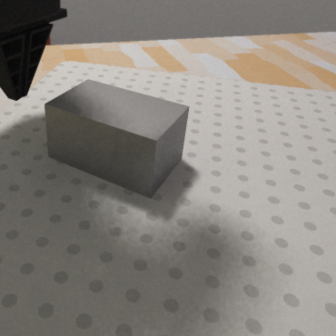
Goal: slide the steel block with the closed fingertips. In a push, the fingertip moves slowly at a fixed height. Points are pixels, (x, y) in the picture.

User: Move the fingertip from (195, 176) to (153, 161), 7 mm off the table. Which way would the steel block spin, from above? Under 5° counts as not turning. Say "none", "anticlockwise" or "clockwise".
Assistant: none
